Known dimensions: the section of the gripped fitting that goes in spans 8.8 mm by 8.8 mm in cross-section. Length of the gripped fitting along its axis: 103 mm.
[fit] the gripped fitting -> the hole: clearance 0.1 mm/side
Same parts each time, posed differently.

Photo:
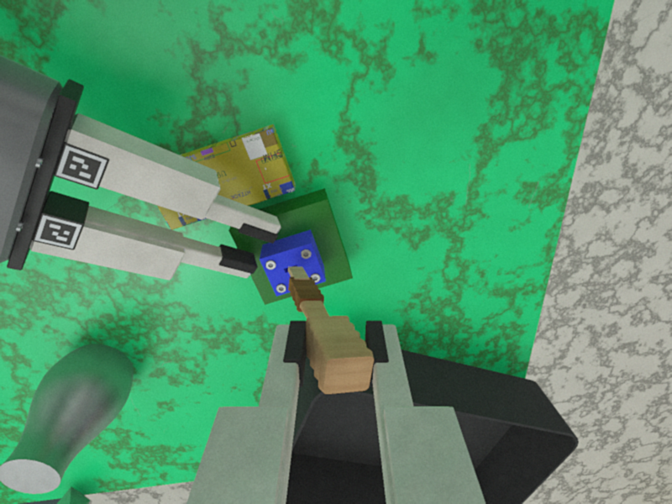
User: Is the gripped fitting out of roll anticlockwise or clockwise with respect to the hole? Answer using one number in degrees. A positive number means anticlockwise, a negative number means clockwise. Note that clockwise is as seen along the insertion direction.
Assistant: -26.1
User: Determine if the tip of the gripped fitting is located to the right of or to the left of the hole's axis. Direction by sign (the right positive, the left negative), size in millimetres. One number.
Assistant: 1.3
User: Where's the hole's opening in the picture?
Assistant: [292, 272]
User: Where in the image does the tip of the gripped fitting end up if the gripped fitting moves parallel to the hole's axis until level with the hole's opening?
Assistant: [294, 266]
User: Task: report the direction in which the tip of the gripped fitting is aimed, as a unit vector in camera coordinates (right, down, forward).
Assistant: [-0.29, -0.31, 0.90]

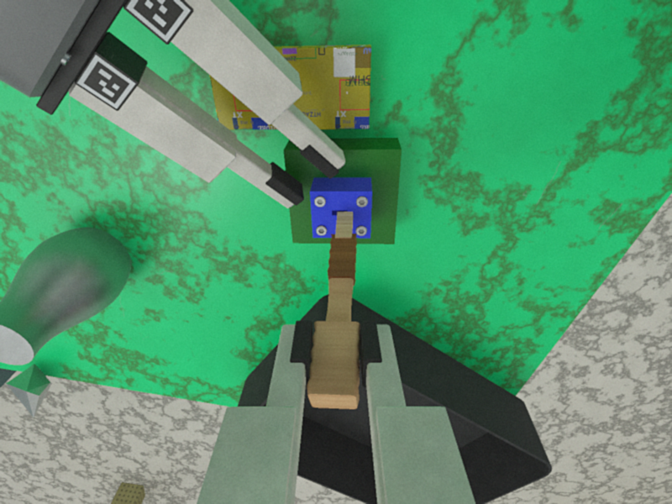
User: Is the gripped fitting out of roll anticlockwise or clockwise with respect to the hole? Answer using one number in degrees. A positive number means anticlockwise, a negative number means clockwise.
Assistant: 2.2
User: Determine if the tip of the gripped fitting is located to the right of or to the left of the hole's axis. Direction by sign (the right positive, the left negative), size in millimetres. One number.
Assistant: 3.4
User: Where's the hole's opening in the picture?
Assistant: [339, 217]
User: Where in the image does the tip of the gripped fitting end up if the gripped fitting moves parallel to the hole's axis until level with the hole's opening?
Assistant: [345, 216]
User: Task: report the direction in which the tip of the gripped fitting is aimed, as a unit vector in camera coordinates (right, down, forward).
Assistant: [0.06, -0.75, 0.66]

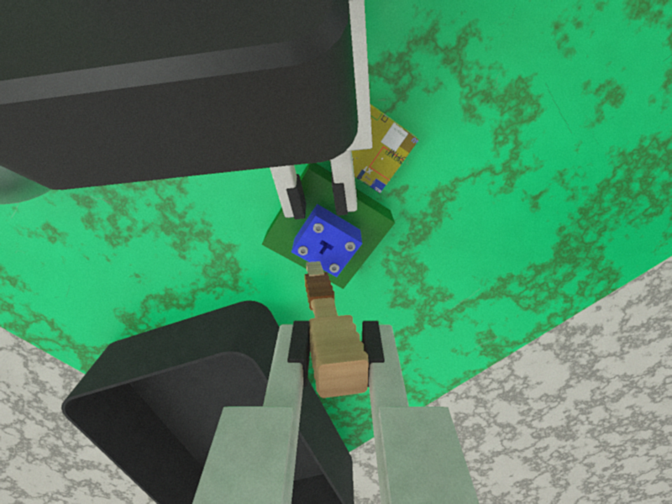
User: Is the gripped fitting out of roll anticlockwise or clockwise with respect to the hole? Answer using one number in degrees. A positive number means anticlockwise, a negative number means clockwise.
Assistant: 32.8
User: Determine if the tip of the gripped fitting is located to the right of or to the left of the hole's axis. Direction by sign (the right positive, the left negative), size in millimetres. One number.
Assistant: -5.9
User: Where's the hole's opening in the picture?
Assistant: [324, 248]
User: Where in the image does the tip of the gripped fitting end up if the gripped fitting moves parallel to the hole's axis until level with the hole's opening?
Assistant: [313, 261]
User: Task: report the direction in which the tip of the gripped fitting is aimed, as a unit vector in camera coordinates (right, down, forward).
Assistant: [-0.17, -0.35, 0.92]

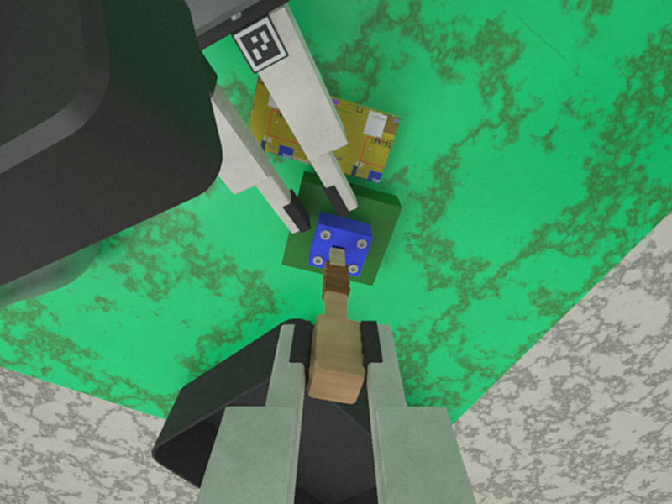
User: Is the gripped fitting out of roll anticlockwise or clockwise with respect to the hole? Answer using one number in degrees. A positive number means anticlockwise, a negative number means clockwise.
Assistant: 1.9
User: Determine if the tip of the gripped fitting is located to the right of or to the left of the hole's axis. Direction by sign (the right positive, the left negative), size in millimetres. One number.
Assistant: -1.2
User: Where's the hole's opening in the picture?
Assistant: [337, 252]
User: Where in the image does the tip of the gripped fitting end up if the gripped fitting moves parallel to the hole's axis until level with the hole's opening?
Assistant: [335, 250]
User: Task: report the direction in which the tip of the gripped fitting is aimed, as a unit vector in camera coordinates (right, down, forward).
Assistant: [0.00, -0.47, 0.89]

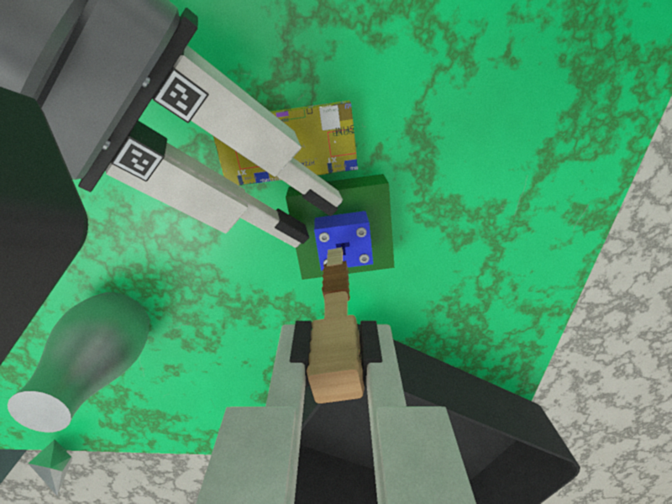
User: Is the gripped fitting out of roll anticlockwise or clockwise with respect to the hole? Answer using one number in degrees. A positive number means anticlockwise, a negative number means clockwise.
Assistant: 3.3
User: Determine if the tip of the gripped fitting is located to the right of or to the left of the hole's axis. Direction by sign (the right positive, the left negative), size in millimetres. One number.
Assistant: -4.9
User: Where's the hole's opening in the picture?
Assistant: [343, 249]
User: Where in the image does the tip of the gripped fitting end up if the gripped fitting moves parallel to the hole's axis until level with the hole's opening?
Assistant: [335, 248]
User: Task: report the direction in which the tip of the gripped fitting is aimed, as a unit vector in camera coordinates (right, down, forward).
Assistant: [0.00, -0.47, 0.89]
